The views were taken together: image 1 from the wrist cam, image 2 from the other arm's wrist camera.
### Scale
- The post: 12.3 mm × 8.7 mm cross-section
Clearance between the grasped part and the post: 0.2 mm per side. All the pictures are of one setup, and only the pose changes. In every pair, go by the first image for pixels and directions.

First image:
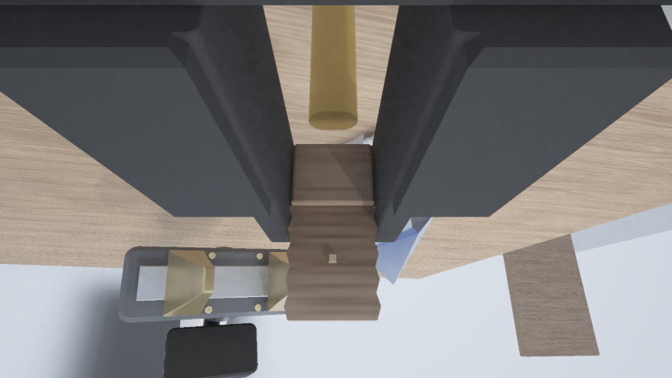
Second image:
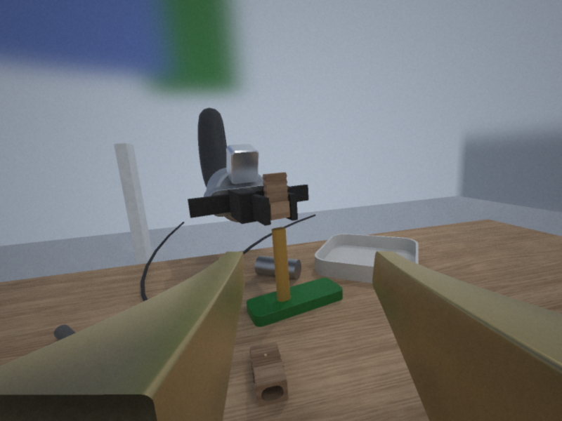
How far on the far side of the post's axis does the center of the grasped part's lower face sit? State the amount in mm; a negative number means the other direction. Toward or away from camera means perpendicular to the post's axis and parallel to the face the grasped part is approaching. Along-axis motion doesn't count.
0.0

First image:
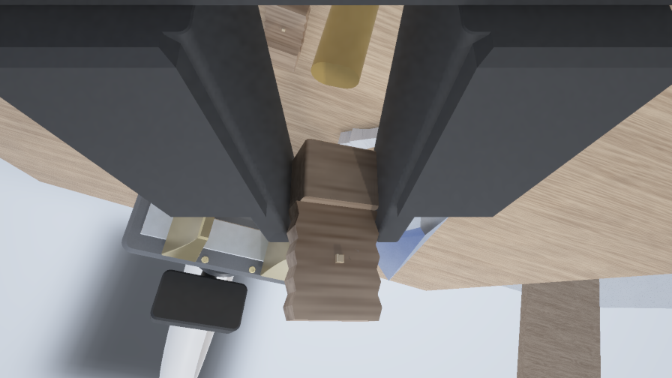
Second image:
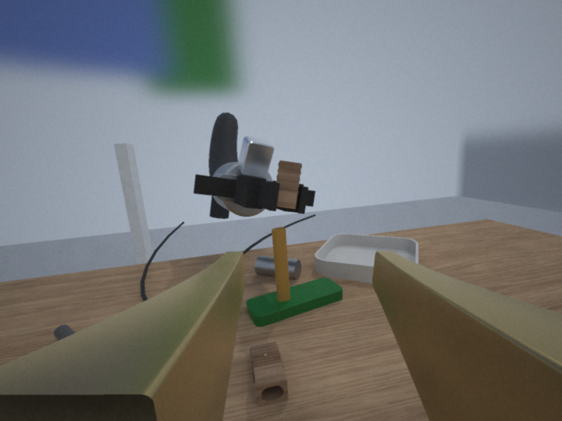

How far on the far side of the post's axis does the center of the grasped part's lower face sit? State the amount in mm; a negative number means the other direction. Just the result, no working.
4.7

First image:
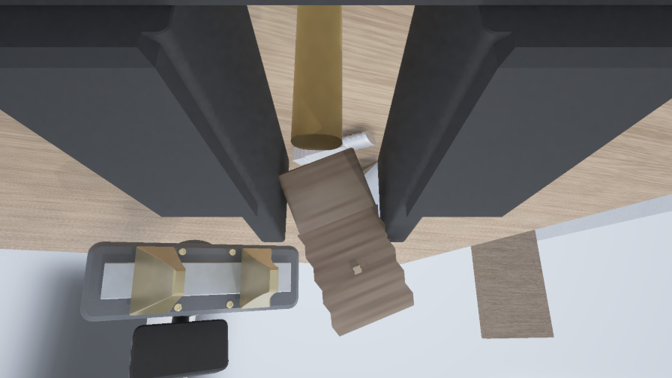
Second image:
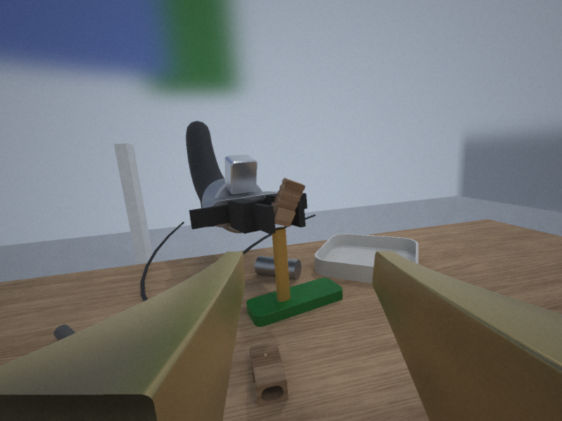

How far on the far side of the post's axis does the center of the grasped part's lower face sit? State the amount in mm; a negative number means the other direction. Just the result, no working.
0.0

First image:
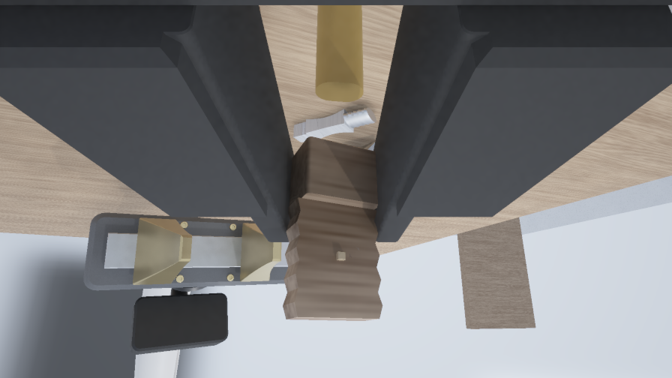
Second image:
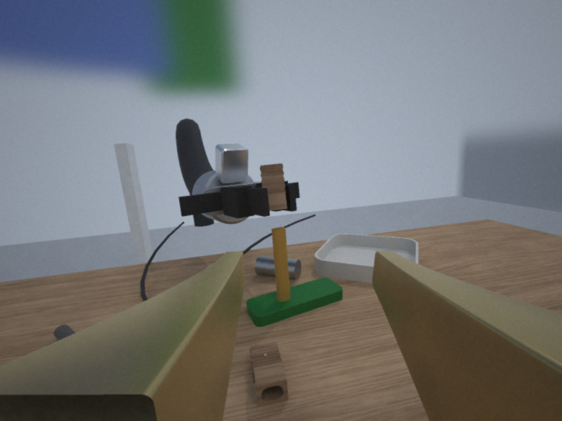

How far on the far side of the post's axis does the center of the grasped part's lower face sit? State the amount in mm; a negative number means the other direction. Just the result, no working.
0.9
